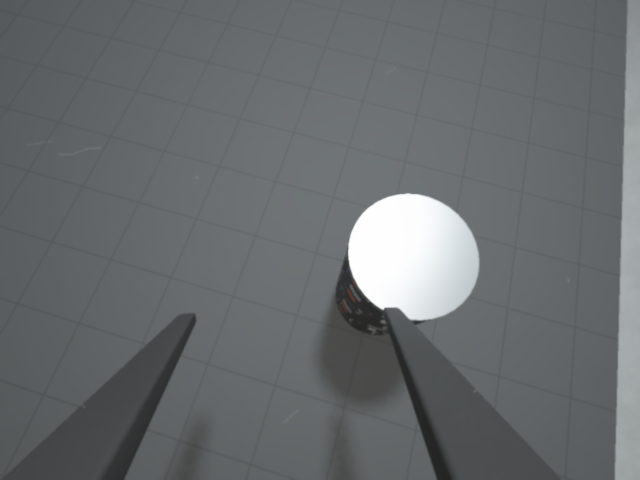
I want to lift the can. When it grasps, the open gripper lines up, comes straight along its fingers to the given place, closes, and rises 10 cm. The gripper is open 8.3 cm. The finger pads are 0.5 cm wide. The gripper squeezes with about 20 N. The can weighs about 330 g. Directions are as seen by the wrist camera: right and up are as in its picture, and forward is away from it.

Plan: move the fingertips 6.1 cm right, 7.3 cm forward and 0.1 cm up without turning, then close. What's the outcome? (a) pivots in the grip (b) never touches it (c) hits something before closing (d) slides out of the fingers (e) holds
e

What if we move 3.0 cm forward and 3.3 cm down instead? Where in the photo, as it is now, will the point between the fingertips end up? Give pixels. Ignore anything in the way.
(295, 364)

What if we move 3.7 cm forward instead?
(295, 300)

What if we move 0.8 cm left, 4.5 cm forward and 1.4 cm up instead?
(282, 272)

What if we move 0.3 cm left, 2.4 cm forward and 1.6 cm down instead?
(287, 336)
